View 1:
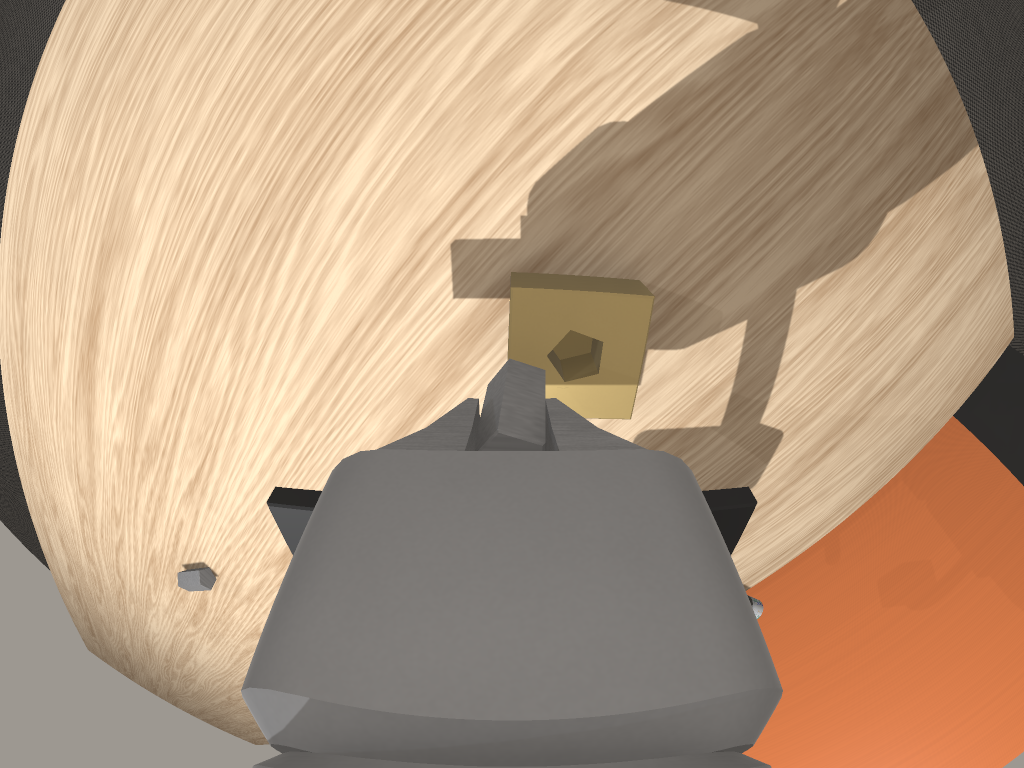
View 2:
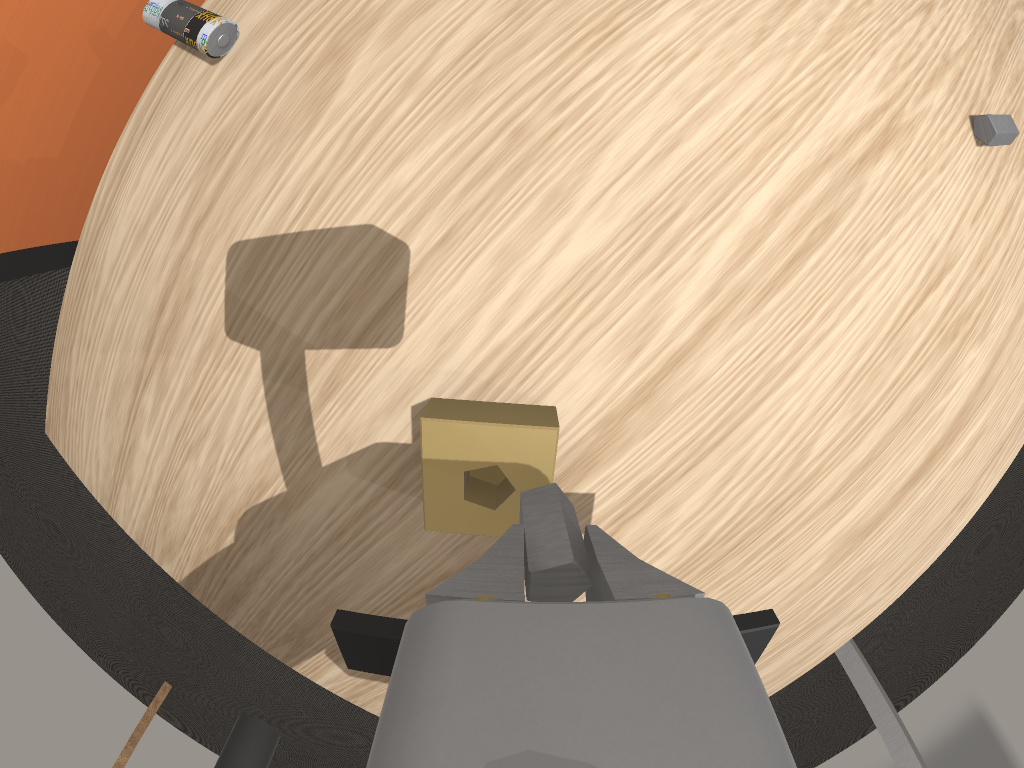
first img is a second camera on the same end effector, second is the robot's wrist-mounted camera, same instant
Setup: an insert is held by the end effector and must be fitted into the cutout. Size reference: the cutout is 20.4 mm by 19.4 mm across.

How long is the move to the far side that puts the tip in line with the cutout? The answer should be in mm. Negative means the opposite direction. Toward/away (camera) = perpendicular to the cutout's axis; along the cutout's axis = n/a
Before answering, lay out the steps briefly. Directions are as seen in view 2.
View 2: tip at x=544, y=505, cutout at x=487, y=487
View 1: tip at x=519, y=384, cutout at x=577, y=357
Let g be the gap along the axis, d the offset away from view 2's camera, and s the offset to the right in view 2
s ≈ 20.4 mm
In view 2 it looks 3.3 mm out along the axis: 0.55 g + 0.83 d - 0.1 s = 3.3
In view 1 it looks 3.1 mm out along the axis: 0.46 g - 0.84 d - 0.3 s = 3.1
Solving: g = 14.4 mm, d = -3.1 mm
Answer: 3.1

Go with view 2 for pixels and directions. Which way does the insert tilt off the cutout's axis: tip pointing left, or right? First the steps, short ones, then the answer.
Tip at x=544, y=505
30 mm back along its center line: x=554, y=565
If it were straight, that would be at x=547, y=565
The difference has a component of 7.2 px right
At about 3.55 px/mm, that's 7.2 / 3.55 = 2.0 mm
Its rear end leans asin(2.0 / 30) = 4° that way, so its tip points left
Answer: left

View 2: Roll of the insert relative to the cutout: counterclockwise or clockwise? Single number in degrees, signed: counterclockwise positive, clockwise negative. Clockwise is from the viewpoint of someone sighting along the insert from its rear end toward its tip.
2
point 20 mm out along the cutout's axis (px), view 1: x=585, y=385
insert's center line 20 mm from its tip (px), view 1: x=515, y=419
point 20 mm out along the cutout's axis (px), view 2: x=482, y=520
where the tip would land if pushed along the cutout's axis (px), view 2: x=542, y=483
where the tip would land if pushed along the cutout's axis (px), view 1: x=518, y=364

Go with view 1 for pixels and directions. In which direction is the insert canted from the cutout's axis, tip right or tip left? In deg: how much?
4° right

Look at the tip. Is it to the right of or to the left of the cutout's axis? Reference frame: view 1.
left

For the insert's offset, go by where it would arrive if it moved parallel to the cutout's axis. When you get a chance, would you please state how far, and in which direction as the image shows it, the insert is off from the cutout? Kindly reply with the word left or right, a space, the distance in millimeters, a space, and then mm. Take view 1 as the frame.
left 20.6 mm
